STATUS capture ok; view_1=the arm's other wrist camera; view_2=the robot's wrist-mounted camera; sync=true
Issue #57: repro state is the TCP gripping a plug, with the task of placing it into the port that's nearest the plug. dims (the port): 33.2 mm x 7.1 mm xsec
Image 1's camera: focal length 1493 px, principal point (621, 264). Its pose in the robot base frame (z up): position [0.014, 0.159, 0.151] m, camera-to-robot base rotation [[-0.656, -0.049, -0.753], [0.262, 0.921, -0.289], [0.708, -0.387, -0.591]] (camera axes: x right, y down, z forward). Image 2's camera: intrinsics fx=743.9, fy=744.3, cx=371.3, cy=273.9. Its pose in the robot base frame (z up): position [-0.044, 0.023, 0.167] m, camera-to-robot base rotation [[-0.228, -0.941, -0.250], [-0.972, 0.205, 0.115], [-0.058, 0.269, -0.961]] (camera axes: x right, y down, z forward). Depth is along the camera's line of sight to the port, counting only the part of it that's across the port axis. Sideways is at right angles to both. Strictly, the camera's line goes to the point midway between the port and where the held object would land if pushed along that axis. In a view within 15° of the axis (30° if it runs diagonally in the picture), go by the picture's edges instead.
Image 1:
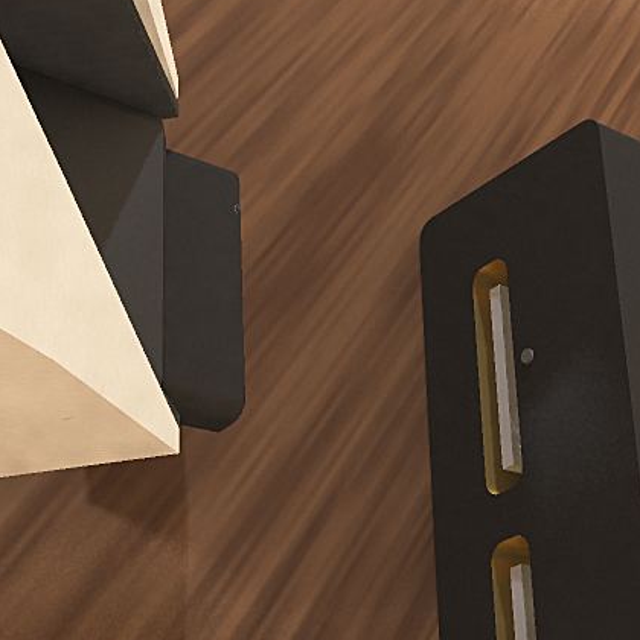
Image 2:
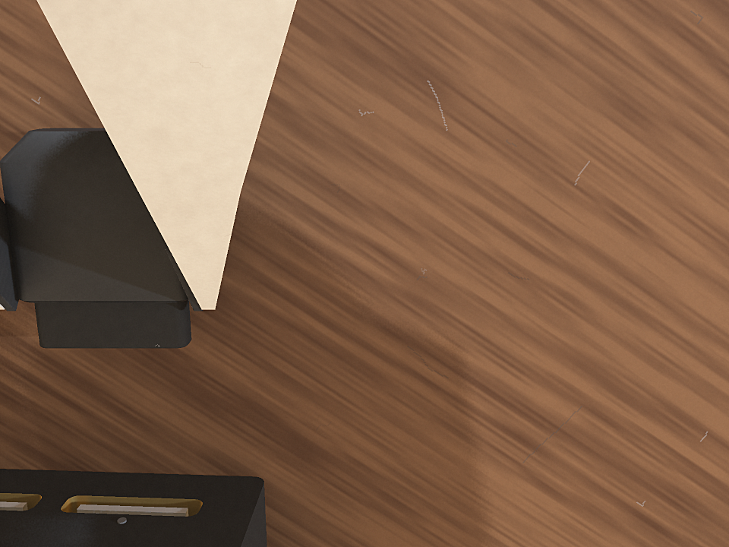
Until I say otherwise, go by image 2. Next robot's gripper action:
Turn the plug 3 deg clockwise, as seen from its back end. Then guide it straight in.
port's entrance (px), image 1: (496, 373)
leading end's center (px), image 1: (227, 297)
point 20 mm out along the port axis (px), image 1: (375, 339)
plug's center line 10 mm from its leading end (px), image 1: (148, 275)
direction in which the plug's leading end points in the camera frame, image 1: [0.70, 0.26, 0.67]
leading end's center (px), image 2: (116, 343)
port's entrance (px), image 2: (132, 505)
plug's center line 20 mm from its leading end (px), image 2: (108, 256)
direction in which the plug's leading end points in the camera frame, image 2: [0.00, 0.96, 0.27]
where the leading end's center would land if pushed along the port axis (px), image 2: (132, 505)
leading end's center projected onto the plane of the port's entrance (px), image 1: (496, 372)
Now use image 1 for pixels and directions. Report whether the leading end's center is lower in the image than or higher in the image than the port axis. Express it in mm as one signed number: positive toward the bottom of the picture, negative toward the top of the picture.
-0.1
